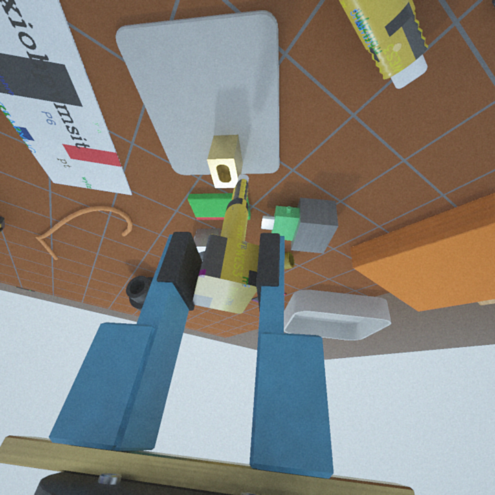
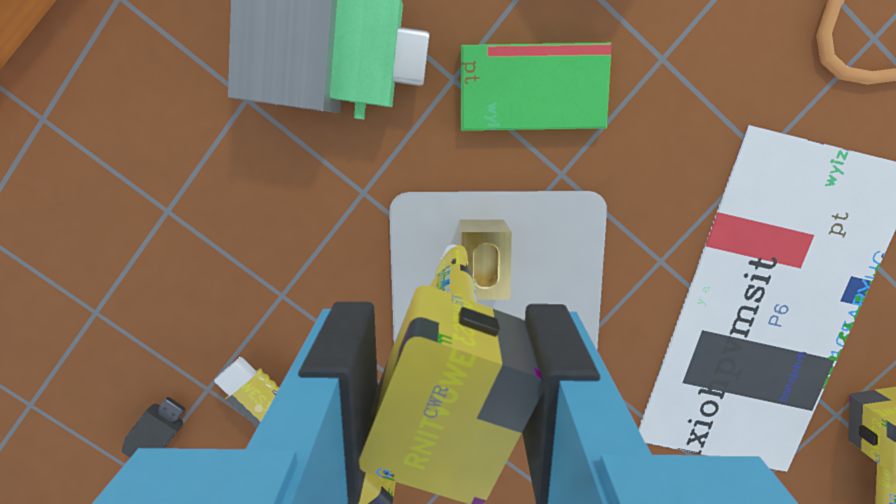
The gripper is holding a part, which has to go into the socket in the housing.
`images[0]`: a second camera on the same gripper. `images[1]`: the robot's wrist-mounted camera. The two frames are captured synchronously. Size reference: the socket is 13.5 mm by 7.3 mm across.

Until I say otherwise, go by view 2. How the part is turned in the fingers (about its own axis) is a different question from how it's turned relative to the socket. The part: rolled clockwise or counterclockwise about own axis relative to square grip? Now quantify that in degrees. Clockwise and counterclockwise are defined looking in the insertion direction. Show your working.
Across its leading end, its midline runs from (441, 260) to (459, 266)
Square in the fingers, that would run from (440, 263) to (459, 263)
So it's rolled about 20° clockwise
Answer: Clockwise, 20°

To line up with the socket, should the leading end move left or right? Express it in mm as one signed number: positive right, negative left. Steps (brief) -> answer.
Leading end at (450, 263), socket at (486, 266)
Gap along the axis ≈ 4.7 mm
Pushed straight in, it lands at (450, 259)
Its miss has a component of 34.3 px left
Scale that way ≈ 3.32 px/mm
Offset = 34.3 / 3.32 = 10.3 mm
Answer: 10.3

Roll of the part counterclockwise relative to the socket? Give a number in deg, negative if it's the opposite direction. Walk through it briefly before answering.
Across its leading end, its midline runs from (441, 260) to (459, 266)
Matched to the socket, that would run from (440, 263) to (459, 263)
So it's rolled about 21° clockwise
Answer: -21

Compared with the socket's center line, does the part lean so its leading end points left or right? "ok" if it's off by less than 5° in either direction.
ok

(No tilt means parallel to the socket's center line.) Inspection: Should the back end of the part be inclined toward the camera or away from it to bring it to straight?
The back end should be inclined 6° toward the camera.

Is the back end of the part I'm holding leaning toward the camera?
No.

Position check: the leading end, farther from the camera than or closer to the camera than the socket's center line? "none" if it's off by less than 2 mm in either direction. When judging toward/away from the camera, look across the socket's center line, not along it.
Closer
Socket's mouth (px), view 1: (223, 174)
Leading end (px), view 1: (242, 182)
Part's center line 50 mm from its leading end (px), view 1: (230, 252)
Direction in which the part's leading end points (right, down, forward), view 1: [0.09, -0.79, 0.61]
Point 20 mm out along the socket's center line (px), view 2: (492, 286)
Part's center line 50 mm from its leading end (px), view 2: (449, 352)
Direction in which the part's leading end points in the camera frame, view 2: [0.01, -0.33, 0.94]
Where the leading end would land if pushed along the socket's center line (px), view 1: (242, 176)
